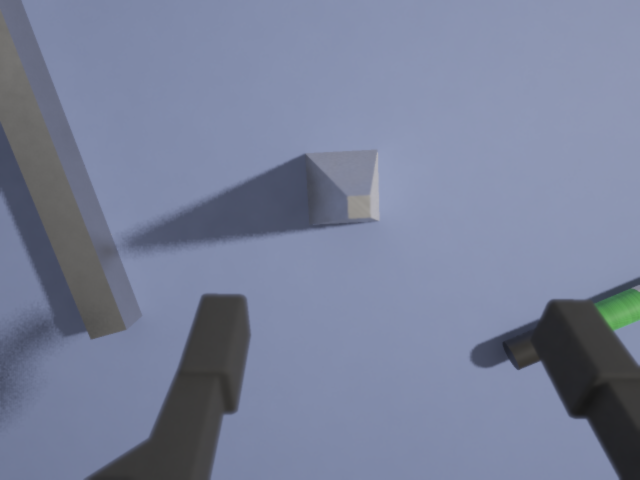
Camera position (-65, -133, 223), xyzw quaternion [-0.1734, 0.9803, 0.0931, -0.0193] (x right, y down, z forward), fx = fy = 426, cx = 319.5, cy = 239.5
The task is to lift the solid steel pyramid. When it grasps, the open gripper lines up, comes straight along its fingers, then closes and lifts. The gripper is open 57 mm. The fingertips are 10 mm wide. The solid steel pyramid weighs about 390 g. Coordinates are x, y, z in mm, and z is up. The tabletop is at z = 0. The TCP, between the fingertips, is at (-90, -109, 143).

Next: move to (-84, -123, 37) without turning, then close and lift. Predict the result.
It's held firmly, and lifts cleanly.

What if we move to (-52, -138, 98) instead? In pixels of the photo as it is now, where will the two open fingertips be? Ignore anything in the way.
(179, 121) and (381, 125)

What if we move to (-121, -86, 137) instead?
(351, 443) and (602, 446)
